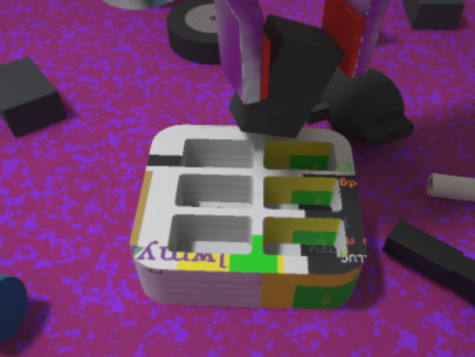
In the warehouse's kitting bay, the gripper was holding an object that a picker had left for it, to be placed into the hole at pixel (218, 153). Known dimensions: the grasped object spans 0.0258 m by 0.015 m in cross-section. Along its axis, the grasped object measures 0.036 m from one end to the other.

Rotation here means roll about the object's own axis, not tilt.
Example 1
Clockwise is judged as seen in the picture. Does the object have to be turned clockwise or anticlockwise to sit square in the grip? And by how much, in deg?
3 degrees anticlockwise

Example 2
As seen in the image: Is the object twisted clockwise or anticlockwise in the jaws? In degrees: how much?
3 degrees clockwise

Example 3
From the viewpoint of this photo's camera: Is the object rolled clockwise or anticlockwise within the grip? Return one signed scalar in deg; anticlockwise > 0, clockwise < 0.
-3
